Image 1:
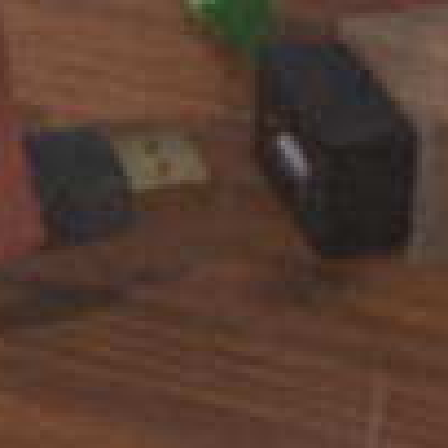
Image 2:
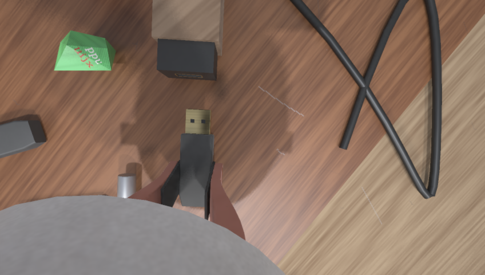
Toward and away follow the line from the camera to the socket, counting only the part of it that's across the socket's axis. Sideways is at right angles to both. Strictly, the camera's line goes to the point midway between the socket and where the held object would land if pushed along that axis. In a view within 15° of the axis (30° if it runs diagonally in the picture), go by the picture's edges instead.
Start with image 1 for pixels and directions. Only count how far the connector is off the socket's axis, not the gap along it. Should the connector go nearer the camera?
No

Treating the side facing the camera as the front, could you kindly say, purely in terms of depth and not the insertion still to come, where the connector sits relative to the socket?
In front of it

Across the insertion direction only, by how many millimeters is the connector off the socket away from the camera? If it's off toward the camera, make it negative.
-8.1 mm
